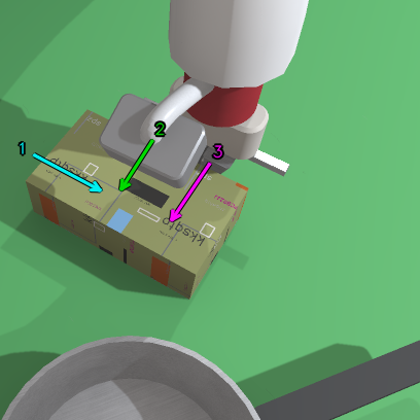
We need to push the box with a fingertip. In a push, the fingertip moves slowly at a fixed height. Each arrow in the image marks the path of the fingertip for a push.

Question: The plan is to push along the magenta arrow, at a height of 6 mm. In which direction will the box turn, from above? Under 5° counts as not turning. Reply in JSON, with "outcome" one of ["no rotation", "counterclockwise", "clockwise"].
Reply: {"outcome": "clockwise"}
